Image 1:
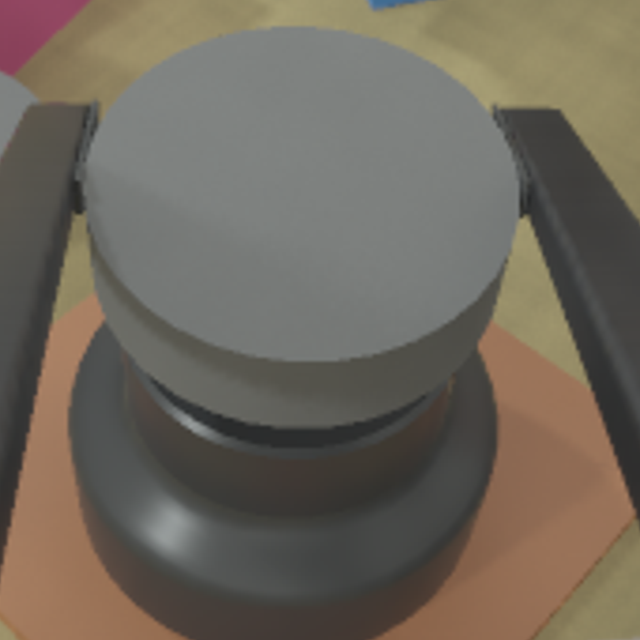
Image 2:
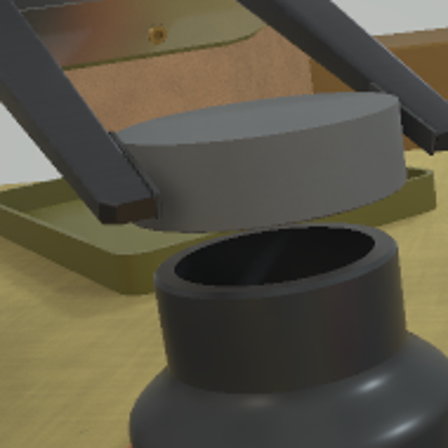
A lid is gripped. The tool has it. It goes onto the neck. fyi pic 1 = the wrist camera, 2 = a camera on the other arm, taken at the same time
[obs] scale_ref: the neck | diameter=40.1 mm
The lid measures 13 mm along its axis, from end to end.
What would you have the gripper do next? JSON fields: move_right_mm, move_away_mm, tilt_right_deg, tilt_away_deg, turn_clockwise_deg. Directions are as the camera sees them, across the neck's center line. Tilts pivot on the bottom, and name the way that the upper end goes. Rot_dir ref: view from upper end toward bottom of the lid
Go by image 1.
{"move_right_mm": 0.0, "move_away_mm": -0.1, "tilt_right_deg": 0, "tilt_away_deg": 0, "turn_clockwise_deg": 0}
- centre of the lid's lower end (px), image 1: (297, 252)
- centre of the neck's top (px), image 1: (293, 303)
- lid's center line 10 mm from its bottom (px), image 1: (301, 194)
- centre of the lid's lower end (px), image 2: (267, 194)
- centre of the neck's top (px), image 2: (274, 253)
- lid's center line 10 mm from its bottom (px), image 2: (258, 133)
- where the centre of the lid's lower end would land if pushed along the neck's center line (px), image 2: (275, 253)
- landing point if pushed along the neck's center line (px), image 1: (293, 303)
